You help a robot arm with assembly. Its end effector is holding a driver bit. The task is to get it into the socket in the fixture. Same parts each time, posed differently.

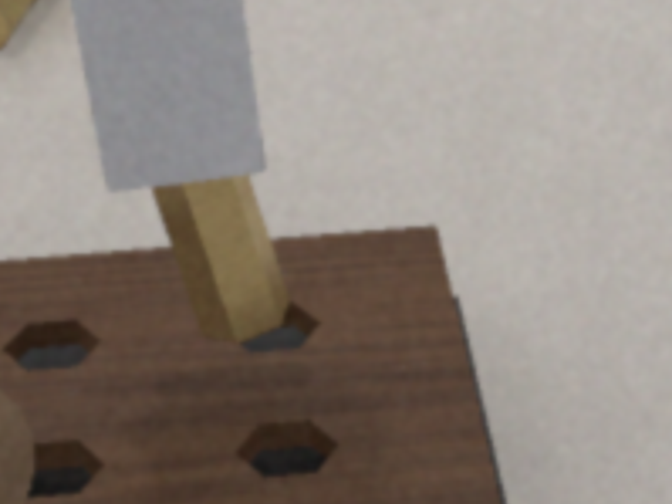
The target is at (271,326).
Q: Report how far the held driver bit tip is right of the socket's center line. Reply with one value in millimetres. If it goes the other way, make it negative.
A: -2.4
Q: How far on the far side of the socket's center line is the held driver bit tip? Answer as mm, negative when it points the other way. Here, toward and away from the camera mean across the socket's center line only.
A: -8.8
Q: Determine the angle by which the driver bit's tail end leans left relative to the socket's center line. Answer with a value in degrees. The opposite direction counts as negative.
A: 13
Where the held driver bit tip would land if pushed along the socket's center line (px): (252,376)
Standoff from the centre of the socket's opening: 6.6 mm

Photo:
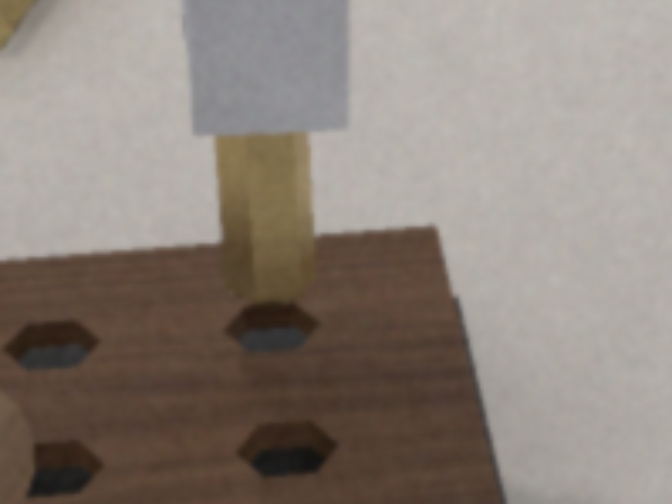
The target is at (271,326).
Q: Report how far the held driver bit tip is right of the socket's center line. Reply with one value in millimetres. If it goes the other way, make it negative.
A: 0.2
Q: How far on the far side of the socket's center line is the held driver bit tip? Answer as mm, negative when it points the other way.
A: -2.4
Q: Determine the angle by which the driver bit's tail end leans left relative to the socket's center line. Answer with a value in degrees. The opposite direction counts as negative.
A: -1
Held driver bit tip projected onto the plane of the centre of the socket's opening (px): (274,339)
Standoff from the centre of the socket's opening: 6.4 mm

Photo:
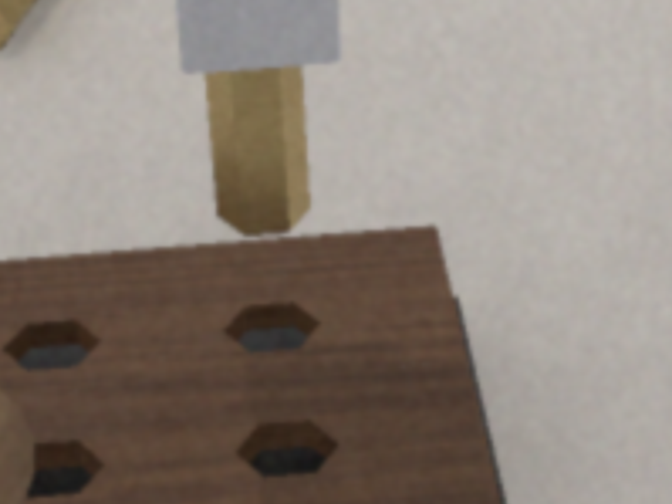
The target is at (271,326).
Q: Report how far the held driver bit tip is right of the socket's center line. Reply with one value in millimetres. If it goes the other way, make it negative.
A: 0.0
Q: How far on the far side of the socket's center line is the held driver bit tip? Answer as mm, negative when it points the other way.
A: 0.0
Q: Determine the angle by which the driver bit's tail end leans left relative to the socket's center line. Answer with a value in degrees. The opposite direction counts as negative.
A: 0
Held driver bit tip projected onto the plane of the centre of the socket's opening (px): (271,326)
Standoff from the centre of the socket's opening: 13.4 mm

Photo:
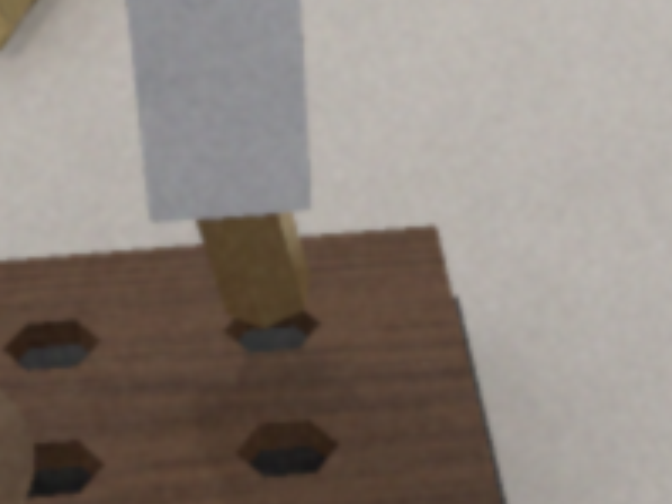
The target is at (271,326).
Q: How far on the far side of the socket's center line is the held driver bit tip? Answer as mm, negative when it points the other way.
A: -4.0
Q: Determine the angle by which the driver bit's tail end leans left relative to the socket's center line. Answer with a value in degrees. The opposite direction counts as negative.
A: 9
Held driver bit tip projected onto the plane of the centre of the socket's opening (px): (272,348)
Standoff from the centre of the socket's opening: 6.3 mm

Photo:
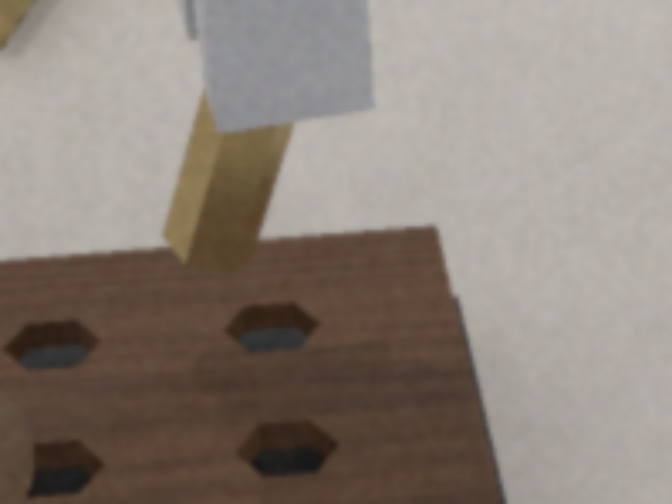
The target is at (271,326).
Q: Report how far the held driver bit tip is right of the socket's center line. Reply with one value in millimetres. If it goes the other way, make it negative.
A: -6.1
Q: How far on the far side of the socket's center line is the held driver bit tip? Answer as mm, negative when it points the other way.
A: -1.5
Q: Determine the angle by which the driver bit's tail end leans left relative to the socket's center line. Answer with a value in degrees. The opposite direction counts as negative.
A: -18
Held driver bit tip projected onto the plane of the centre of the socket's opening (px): (214,338)
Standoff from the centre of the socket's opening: 10.8 mm

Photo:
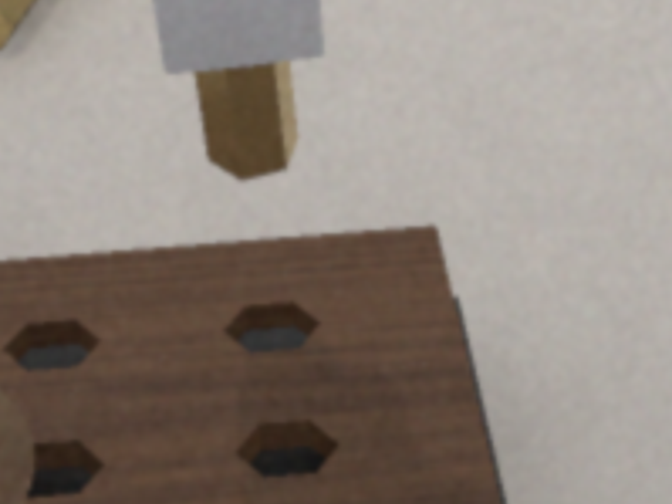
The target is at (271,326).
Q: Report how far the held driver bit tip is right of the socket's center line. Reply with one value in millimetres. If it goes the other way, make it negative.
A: -0.6
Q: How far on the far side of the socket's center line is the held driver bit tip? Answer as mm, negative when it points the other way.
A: 3.6
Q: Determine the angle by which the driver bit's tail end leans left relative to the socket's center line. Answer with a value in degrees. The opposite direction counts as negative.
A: 2
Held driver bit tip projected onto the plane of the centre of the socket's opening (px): (265,308)
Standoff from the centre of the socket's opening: 18.8 mm

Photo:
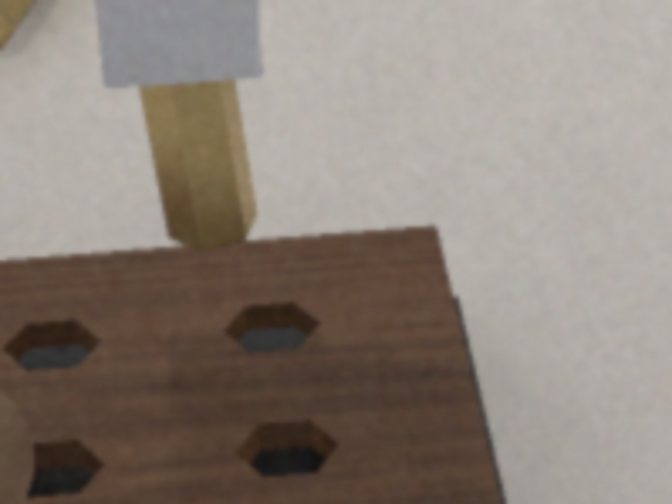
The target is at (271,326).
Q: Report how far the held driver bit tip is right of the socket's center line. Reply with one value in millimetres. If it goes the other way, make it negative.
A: -5.2
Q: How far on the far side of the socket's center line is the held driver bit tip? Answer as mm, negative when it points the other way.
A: 0.5
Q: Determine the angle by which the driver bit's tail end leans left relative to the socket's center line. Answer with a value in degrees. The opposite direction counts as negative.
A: 5
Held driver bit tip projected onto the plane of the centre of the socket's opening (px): (222,327)
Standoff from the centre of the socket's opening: 11.8 mm

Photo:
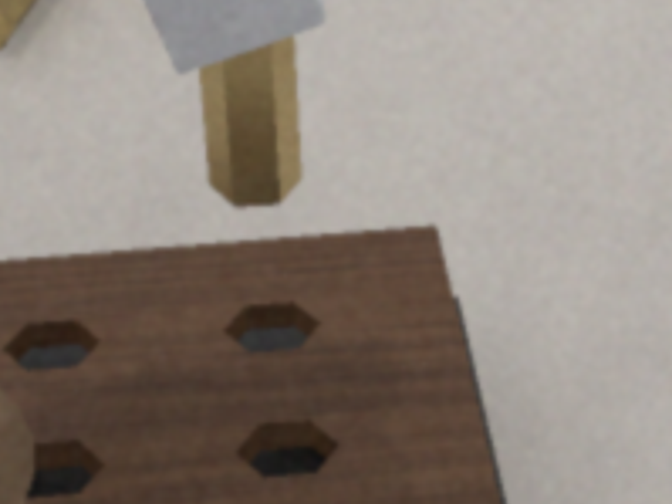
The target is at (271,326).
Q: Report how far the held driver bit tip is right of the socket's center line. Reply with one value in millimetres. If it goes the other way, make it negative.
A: -0.6
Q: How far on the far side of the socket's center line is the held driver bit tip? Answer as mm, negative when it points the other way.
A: 3.6
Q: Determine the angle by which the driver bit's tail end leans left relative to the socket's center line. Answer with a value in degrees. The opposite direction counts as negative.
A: 0
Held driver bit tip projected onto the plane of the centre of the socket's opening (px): (264,308)
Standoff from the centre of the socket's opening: 14.8 mm
